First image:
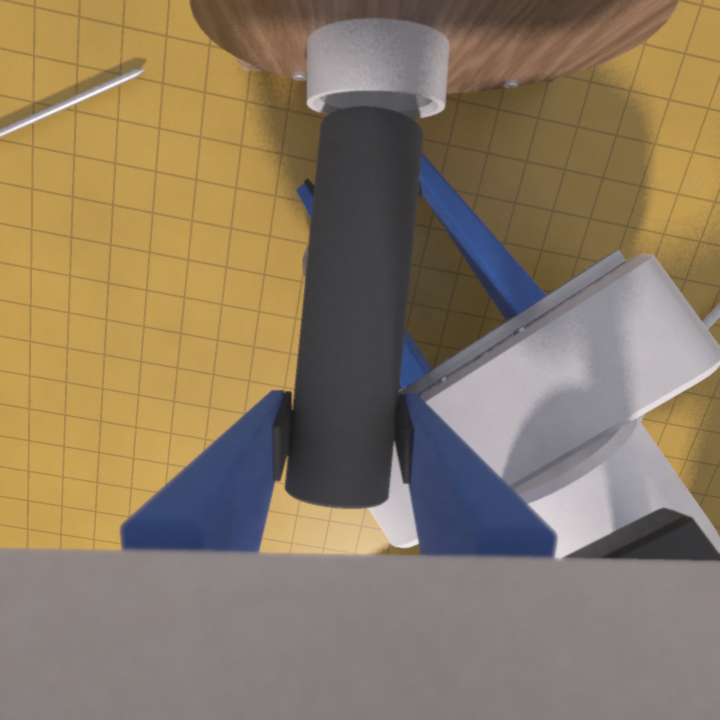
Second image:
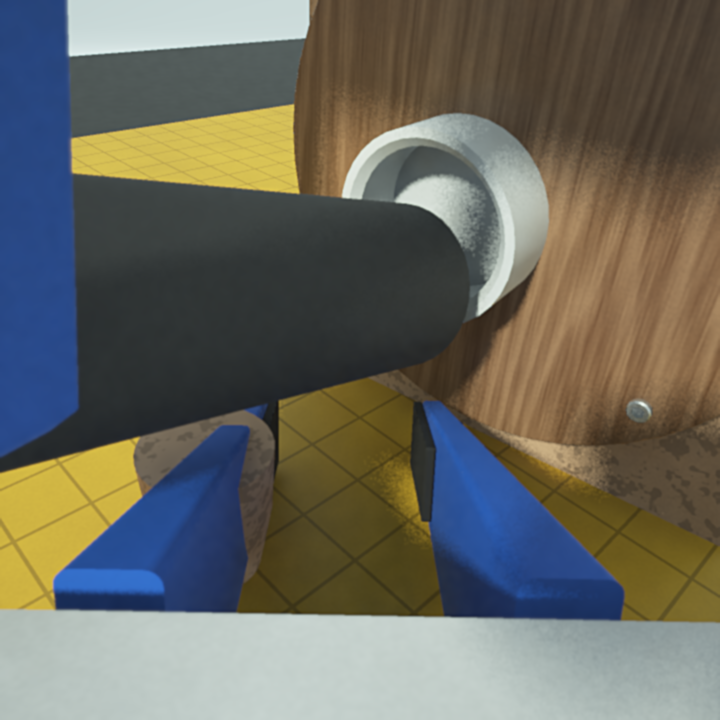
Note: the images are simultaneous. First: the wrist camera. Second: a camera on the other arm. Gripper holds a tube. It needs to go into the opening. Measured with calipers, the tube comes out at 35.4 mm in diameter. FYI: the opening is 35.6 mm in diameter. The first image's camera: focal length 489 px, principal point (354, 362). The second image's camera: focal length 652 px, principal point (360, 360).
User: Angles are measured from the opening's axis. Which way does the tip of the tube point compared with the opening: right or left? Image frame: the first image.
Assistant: Right
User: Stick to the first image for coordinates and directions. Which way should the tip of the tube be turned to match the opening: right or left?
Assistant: Left
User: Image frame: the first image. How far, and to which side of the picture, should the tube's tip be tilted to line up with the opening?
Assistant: 3° to the left
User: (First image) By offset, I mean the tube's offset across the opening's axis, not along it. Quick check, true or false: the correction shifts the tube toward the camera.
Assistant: True
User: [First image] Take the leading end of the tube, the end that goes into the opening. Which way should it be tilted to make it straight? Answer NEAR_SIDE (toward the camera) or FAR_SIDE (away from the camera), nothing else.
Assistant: NEAR_SIDE
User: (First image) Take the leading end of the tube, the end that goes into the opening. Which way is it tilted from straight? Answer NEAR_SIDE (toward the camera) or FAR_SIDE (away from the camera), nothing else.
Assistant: FAR_SIDE
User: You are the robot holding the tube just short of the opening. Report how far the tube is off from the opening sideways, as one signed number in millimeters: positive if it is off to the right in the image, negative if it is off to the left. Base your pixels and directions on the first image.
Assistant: -0.9 mm
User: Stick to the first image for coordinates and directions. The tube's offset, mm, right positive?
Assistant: -0.9 mm
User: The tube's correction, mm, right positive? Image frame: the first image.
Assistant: 0.9 mm
